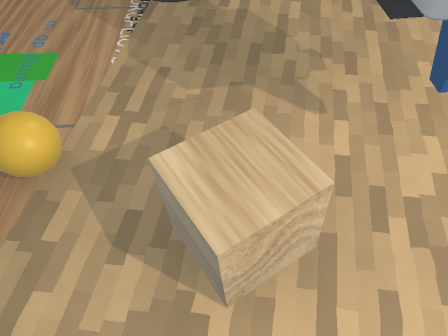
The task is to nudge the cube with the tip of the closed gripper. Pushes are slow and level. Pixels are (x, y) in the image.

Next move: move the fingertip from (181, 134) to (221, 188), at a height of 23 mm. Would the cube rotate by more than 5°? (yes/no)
no
